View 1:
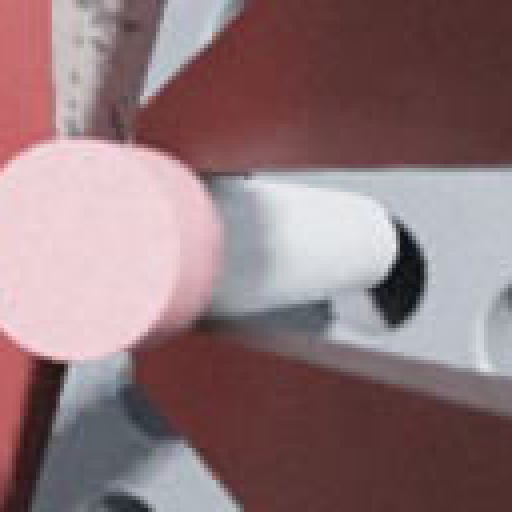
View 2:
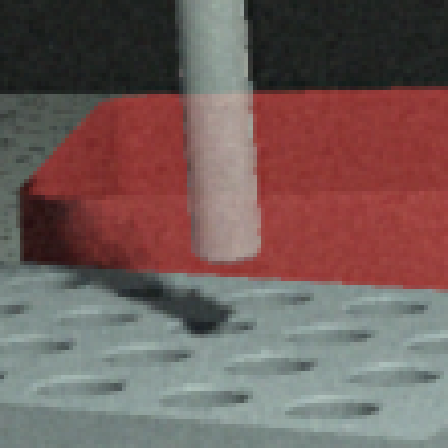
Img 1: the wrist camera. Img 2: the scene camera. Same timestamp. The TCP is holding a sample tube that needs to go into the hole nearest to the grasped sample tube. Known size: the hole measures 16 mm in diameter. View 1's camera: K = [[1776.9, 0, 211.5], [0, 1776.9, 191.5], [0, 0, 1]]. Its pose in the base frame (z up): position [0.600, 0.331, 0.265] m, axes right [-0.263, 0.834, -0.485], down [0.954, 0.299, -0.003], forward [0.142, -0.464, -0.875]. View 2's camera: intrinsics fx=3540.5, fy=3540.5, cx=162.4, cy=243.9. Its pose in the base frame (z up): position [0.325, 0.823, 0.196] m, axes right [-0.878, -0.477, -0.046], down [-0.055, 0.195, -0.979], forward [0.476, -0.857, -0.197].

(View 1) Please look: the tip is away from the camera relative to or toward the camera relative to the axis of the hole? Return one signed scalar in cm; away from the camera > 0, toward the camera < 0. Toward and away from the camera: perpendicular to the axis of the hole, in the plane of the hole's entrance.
-0.44
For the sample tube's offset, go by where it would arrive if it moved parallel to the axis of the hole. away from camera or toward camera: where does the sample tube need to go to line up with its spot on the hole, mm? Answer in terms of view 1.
away from camera, 4.4 mm
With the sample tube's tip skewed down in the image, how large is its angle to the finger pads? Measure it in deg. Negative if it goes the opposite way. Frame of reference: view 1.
1.4
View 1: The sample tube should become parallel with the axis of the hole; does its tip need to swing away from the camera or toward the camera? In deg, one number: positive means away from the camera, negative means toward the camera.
-14.2
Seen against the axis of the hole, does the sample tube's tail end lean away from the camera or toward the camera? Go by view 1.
toward
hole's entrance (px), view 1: (366, 275)
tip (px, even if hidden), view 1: (346, 243)
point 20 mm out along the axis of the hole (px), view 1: (300, 282)
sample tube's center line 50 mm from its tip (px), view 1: (252, 245)
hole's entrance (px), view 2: (209, 325)
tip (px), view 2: (226, 250)
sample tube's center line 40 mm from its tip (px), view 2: (213, 55)
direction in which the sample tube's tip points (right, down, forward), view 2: [0.07, 0.90, 0.43]
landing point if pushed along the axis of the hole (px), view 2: (230, 330)
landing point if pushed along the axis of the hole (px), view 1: (394, 241)
